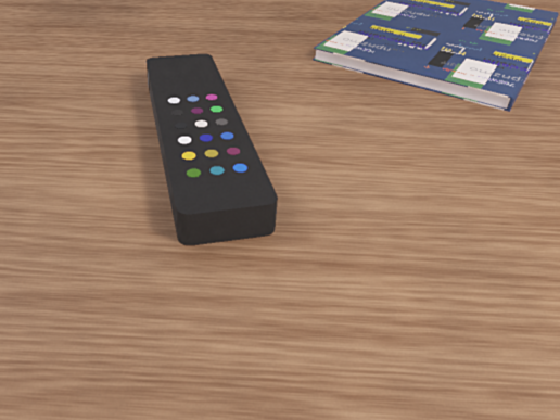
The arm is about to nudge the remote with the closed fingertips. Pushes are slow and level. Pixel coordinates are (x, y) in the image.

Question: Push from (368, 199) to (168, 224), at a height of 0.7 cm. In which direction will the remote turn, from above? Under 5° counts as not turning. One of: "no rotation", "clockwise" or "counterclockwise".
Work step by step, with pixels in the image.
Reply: In the image, it goes mostly left.
The center of mass is at (198, 128).
The push's line passes below the center of mass.
Pushing left, below the center of mass, turns it clockwise.
Answer: clockwise
